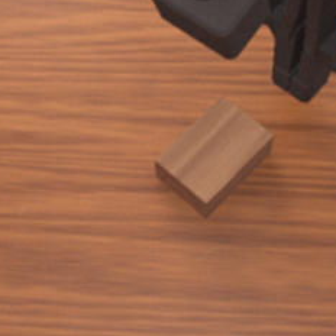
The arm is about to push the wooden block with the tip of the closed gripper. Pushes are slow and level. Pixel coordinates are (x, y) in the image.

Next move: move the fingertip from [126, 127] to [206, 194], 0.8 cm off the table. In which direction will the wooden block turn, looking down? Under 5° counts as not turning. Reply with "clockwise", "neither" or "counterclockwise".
counterclockwise
